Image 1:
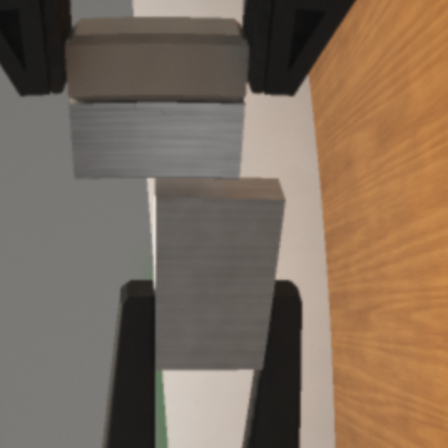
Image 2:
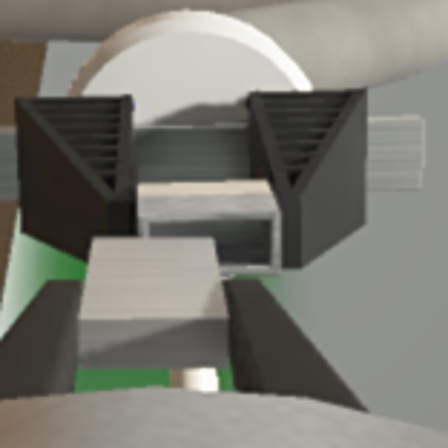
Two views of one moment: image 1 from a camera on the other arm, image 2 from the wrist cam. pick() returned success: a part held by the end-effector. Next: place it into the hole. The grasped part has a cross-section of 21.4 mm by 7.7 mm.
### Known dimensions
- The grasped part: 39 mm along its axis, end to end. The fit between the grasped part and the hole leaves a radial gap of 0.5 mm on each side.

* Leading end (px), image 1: [218, 187]
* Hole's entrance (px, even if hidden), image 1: [157, 162]
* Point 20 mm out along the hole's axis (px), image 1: [157, 259]
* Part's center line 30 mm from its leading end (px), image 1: [210, 322]
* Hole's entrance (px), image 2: [209, 245]
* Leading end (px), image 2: [153, 258]
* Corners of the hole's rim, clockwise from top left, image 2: [147, 223], [269, 220], [270, 266], [148, 269]
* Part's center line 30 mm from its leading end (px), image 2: [153, 320]
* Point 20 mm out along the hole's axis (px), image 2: [215, 281]
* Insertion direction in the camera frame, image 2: [0.00, -0.16, 0.99]
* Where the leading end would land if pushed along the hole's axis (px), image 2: [153, 251]
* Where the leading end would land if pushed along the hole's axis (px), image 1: [220, 165]
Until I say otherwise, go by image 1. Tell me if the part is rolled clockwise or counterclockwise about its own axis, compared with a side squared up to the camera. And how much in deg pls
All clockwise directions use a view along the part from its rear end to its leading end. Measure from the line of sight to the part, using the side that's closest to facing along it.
Clockwise, 7°
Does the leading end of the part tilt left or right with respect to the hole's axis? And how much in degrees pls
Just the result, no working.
0°
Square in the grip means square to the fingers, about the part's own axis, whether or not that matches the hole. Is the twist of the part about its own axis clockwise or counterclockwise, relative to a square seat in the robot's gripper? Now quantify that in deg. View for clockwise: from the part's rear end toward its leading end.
0°
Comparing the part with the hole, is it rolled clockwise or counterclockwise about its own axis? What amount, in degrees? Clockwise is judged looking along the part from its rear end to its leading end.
Clockwise, 1°
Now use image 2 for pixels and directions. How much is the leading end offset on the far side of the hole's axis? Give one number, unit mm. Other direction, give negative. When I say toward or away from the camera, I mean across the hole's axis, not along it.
0.2
